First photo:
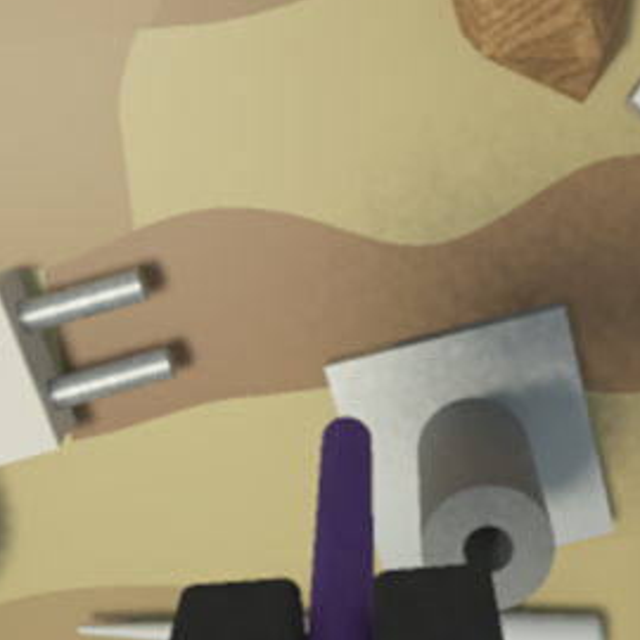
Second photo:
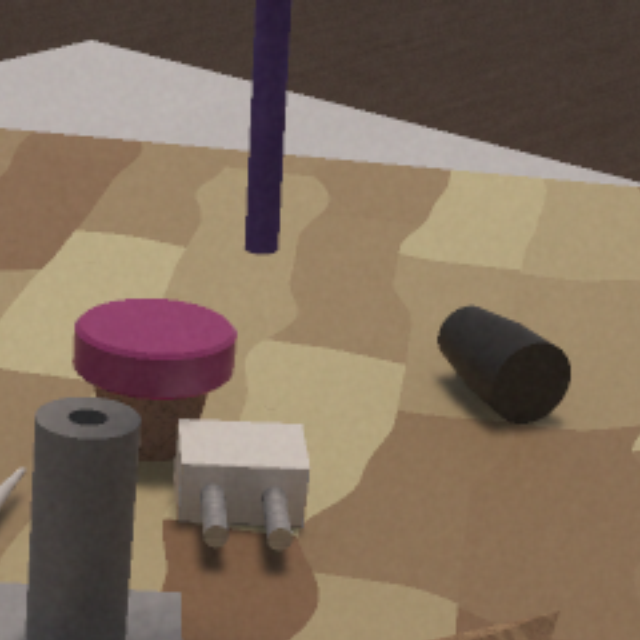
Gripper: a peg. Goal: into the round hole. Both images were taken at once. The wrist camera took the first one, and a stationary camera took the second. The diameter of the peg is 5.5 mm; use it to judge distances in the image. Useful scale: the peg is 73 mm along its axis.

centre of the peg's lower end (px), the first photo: [346, 440]
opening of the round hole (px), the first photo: [488, 549]
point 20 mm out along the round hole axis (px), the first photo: [497, 611]
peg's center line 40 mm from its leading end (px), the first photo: [342, 604]
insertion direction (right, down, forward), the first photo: [-0.05, -0.41, 0.91]
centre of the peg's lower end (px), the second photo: [261, 248]
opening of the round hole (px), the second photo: [88, 417]
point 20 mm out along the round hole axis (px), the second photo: [94, 302]
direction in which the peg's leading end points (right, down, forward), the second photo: [0.03, 0.87, 0.49]
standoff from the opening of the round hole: 27 mm
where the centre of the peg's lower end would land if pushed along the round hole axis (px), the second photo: [246, 400]
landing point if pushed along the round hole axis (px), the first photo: [353, 375]
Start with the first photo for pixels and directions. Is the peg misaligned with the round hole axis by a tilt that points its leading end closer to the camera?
yes
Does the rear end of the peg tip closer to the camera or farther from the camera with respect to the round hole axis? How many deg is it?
farther, 2 degrees
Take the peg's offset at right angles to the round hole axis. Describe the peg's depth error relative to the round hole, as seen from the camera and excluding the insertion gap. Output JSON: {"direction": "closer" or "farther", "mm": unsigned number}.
{"direction": "closer", "mm": 24}
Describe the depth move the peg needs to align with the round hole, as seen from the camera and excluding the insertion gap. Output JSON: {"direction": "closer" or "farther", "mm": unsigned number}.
{"direction": "farther", "mm": 24}
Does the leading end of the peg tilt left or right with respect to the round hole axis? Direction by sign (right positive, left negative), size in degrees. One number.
-1
